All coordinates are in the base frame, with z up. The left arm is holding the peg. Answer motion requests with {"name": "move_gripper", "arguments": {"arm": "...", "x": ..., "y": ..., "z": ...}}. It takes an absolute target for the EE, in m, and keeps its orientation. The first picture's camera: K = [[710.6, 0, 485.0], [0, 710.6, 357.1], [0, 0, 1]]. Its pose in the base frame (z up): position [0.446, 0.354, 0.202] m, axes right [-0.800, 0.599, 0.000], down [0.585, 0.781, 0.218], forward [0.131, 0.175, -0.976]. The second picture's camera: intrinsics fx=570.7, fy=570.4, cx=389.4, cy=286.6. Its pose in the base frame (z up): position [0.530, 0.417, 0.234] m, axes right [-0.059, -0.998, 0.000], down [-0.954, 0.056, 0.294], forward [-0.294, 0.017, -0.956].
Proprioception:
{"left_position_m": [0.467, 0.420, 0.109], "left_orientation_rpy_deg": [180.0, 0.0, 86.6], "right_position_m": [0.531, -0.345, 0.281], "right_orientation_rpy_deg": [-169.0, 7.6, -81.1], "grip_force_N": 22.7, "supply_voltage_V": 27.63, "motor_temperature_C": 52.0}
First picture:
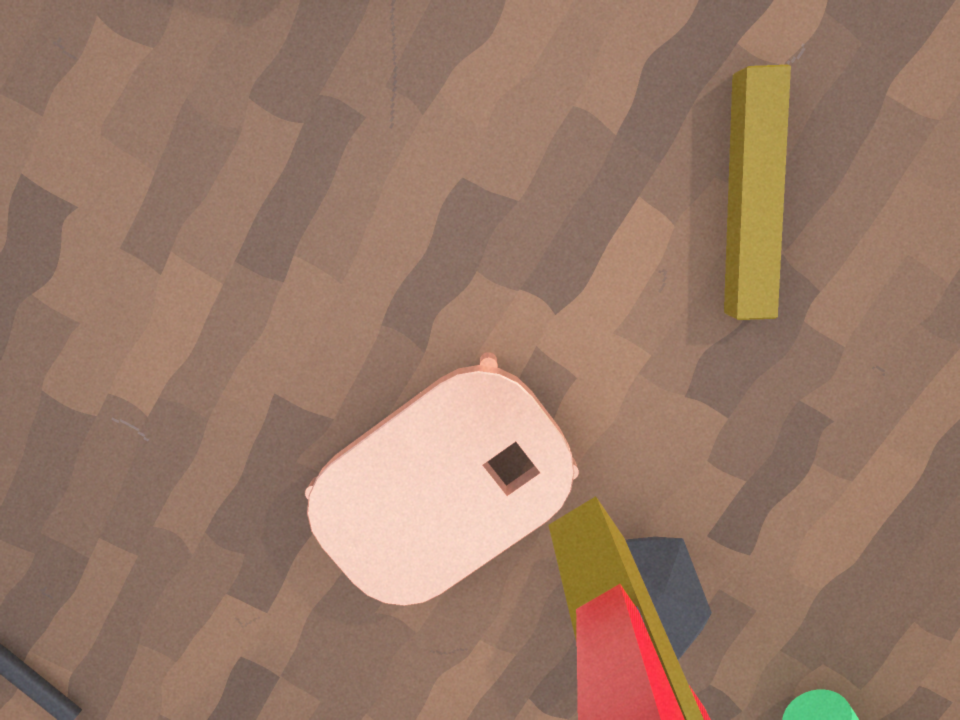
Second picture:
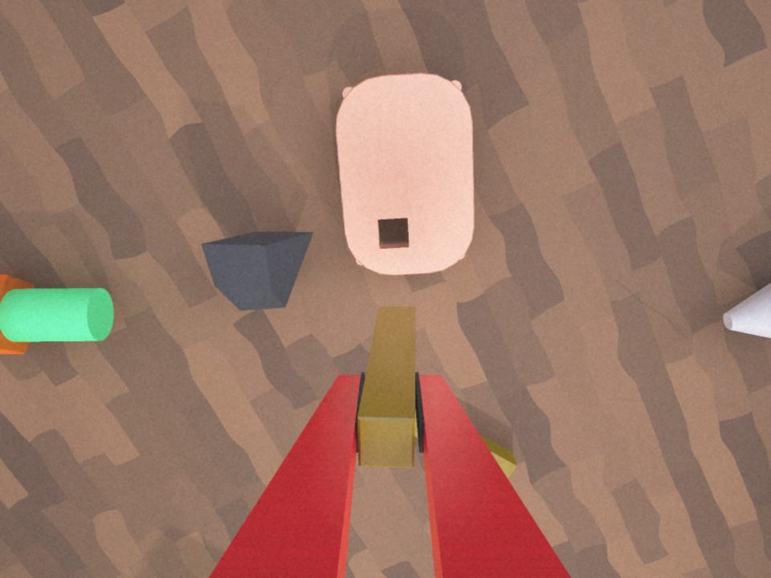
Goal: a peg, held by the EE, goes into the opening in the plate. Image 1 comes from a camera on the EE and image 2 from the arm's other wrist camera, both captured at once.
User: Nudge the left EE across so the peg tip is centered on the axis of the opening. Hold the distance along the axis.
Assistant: {"name": "move_gripper", "arguments": {"arm": "left", "x": 0.483, "y": 0.420, "z": 0.109}}
